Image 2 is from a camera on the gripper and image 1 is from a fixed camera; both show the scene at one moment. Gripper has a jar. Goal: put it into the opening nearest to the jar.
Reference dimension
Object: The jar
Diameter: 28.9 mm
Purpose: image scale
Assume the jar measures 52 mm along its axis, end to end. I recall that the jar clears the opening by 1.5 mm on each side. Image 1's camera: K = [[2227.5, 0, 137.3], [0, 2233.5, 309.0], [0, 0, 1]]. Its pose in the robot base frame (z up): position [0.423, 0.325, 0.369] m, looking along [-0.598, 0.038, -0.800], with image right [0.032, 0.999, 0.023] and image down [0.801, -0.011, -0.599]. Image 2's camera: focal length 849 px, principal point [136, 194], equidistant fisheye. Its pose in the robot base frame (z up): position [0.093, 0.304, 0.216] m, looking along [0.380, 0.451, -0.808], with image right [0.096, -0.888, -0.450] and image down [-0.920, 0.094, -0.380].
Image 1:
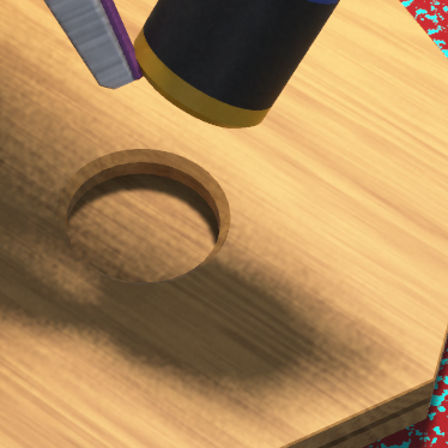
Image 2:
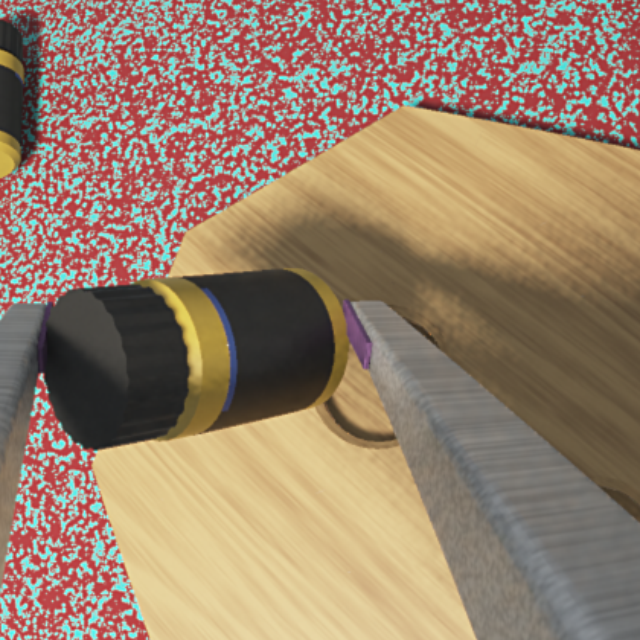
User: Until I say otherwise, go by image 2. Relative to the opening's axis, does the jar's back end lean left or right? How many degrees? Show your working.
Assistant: Leading end at [301, 337]
50 mm back along its center line: [93, 368]
If it were straight, that would be at [209, 261]
The difference has a component of 141.3 px left
At about 5.69 px/mm, that's 141.3 / 5.69 = 24.8 mm
Its back end leans asin(24.8 / 50) = 30° that way, so its leading end points right
So: Left, 30°
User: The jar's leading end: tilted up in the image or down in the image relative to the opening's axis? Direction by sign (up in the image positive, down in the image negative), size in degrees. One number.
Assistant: 14
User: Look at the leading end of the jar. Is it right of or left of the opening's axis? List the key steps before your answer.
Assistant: Leading end at [301, 337], opening at [380, 375]
Gap along the axis ≈ 39.1 mm
Pushed straight in, it lands at [345, 374]
Its miss has a component of 34.5 px left
Scale that way ≈ 3.99 px/mm
Offset = 34.5 / 3.99 = 8.6 mm
So: Left
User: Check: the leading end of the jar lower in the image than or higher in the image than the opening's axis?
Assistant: Higher
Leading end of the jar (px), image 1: [194, 87]
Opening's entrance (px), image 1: [143, 214]
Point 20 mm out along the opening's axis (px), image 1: [146, 151]
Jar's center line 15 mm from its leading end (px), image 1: [233, 24]
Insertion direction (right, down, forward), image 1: [-0.02, 0.60, 0.80]
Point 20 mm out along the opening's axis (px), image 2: [363, 358]
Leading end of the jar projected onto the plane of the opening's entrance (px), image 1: [186, 217]
